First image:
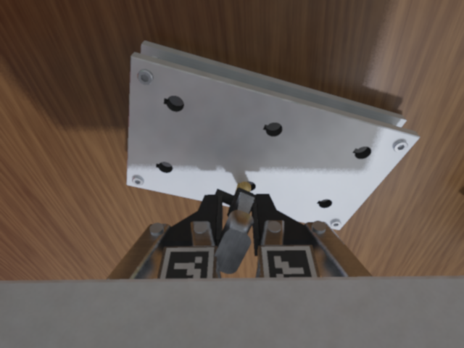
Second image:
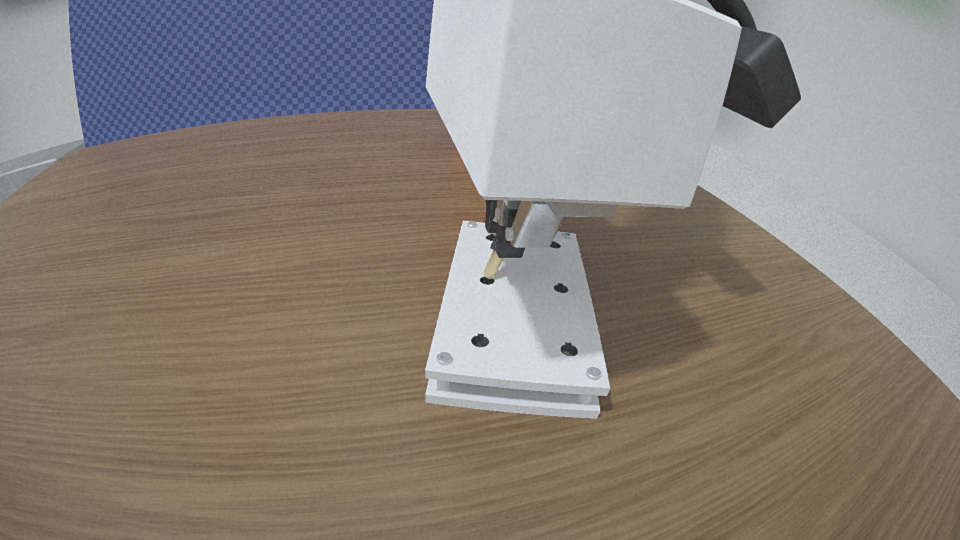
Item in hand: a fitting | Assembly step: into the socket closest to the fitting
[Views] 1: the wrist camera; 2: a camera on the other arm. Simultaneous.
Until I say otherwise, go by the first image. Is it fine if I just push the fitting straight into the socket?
Not yet. Tilt the fitting's rear end 5° to the right and 20° further from the camera, pivoting on its leading end. Roll it 5° anticlockwise, as seen from its rear end. Shift the fitting 1.9 mm to the right and 0.8 mm further from the camera. Then slide it straight in.
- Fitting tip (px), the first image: (244, 186)
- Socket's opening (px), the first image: (248, 186)
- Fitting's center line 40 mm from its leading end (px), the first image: (234, 235)
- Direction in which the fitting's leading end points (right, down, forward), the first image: [0.13, -0.36, 0.92]
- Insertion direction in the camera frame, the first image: [0.04, -0.66, 0.75]
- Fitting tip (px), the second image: (488, 275)
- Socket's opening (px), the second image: (487, 280)
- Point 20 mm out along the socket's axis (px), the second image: (491, 239)
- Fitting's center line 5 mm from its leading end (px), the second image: (492, 266)
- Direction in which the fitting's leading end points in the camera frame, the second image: [-0.39, 0.85, 0.36]
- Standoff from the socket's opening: 1.1 mm
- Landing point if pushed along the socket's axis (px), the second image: (487, 277)
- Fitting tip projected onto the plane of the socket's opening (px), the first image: (244, 185)
